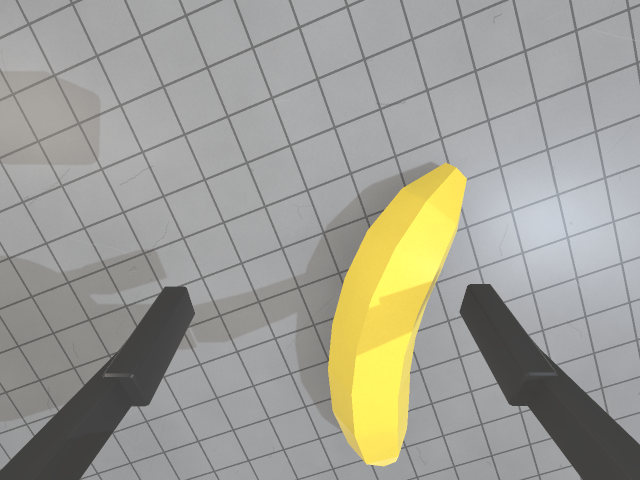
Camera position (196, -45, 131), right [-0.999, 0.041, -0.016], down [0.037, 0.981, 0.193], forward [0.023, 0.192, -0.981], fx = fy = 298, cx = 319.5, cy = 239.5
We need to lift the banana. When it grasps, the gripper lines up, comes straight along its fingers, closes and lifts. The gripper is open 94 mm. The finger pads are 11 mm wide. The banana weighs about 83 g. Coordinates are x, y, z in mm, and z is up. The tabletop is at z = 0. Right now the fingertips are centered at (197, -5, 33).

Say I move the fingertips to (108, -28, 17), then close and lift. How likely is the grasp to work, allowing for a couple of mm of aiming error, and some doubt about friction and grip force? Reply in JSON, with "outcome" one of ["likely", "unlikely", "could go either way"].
{"outcome": "unlikely"}

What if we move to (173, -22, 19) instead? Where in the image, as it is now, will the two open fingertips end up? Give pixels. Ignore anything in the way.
(266, 240) and (513, 237)

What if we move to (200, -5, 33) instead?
(182, 300) and (453, 298)

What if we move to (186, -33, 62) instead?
(168, 233) and (573, 229)

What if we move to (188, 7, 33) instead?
(221, 329) and (487, 328)

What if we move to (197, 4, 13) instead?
(214, 300) and (439, 299)

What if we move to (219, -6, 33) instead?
(130, 299) and (399, 297)
